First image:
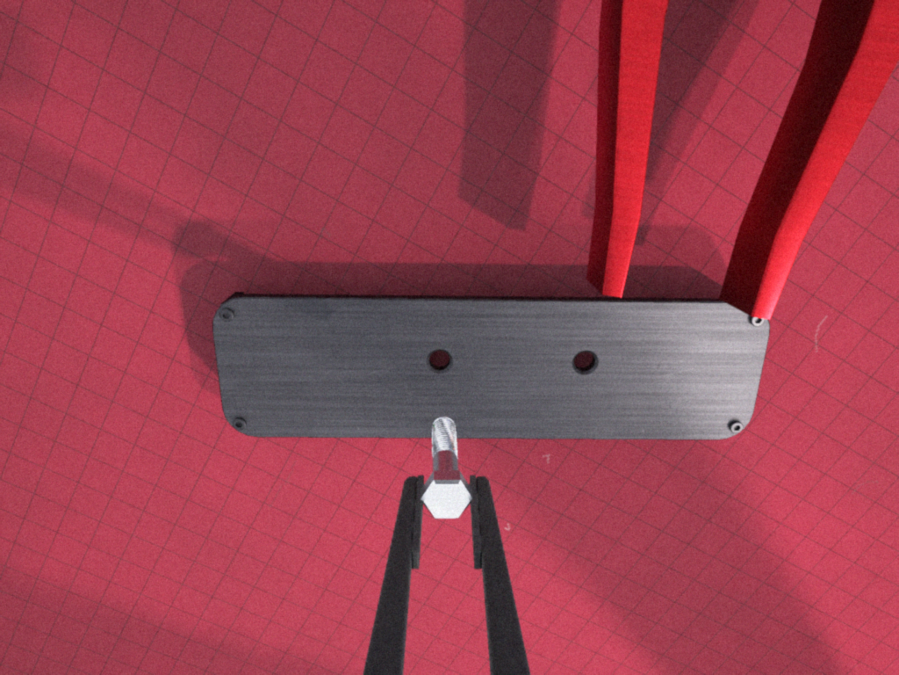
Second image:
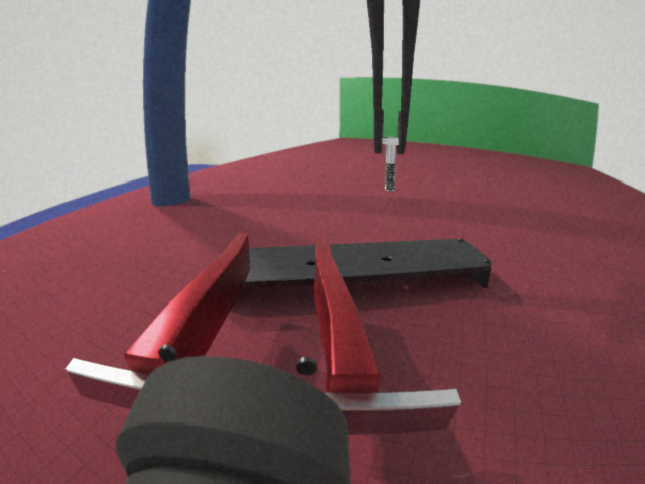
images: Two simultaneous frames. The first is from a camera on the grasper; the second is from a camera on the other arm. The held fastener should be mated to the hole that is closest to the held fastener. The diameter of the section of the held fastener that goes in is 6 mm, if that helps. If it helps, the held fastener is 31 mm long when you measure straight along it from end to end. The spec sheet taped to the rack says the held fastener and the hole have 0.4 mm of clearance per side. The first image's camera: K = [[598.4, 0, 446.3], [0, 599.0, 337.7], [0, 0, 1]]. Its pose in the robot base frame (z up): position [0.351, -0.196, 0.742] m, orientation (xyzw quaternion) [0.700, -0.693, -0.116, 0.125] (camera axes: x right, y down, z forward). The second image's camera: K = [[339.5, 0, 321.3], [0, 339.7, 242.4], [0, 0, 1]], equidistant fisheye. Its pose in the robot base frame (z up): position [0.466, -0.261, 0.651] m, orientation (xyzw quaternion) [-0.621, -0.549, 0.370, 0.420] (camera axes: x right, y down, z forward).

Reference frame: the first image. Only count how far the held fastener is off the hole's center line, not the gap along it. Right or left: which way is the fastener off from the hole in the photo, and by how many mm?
Right, 1.1 mm
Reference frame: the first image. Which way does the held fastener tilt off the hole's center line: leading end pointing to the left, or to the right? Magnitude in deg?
1 degree left
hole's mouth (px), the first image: (439, 361)
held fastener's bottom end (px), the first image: (443, 426)
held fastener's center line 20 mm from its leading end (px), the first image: (445, 470)
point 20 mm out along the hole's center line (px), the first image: (439, 387)
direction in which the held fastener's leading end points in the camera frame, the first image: [-0.02, -0.35, 0.94]
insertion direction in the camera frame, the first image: [-0.01, -0.34, 0.94]
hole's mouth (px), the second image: (386, 258)
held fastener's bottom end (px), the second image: (389, 190)
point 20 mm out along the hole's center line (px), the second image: (389, 228)
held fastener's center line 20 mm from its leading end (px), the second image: (390, 156)
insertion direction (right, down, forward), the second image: [0.00, 0.93, 0.37]
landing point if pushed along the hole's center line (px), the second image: (385, 258)
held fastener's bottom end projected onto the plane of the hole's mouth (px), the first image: (442, 361)
